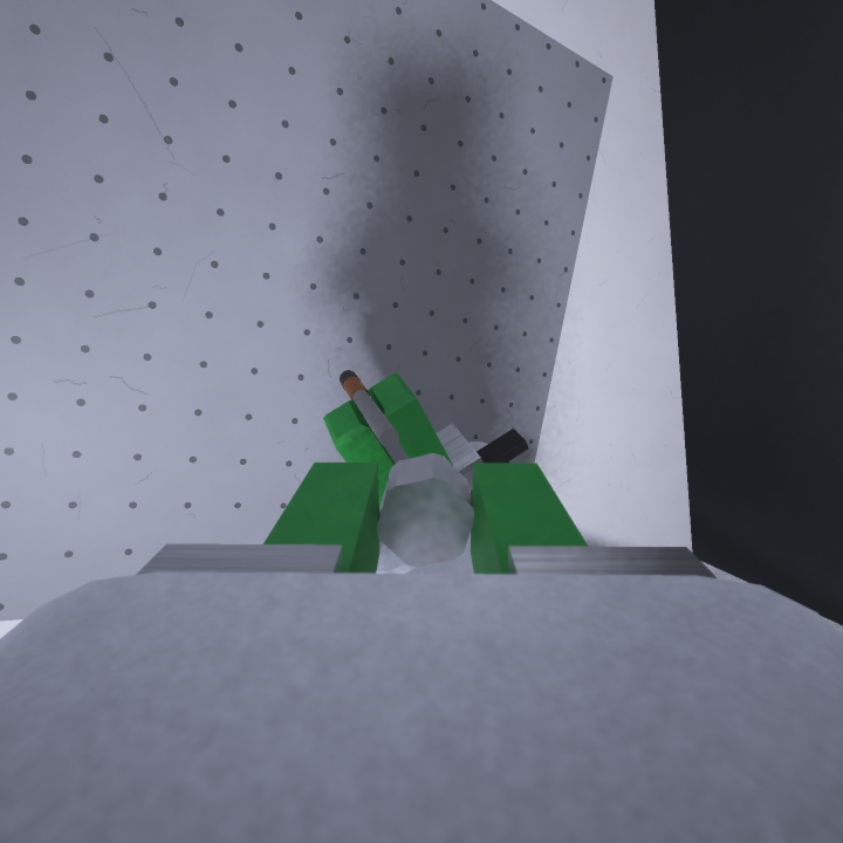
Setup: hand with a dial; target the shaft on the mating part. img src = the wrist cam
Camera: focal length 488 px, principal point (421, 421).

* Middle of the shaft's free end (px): (389, 438)
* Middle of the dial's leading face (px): (425, 493)
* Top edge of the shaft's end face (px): (389, 429)
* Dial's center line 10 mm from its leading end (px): (425, 512)
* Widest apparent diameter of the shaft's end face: 20 px
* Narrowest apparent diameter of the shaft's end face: 18 px
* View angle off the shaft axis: 25°
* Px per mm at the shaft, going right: 3.2
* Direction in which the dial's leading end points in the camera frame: [0.01, -0.27, 0.96]
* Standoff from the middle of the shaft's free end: 34 mm
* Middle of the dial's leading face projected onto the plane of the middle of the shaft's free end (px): (390, 442)
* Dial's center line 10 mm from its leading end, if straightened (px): (439, 514)

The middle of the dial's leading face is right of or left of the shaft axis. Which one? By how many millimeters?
0 mm

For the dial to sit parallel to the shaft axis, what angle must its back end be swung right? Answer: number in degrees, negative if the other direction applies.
18

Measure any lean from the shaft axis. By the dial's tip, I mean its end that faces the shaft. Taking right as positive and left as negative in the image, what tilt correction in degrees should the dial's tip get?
-18°

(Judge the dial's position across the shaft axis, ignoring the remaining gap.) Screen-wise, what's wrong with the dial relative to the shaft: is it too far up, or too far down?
It's too far down on the screen.

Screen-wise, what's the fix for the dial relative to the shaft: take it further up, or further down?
Take it further up on the screen.
